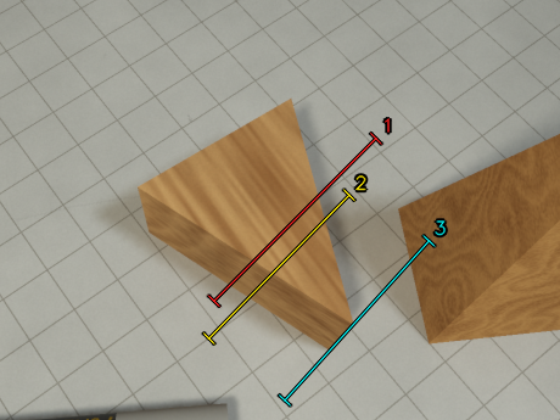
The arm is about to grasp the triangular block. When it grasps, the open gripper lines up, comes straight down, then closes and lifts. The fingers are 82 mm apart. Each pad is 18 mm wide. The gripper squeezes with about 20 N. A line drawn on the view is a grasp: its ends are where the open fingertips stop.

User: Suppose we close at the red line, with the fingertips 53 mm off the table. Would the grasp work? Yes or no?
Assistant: No
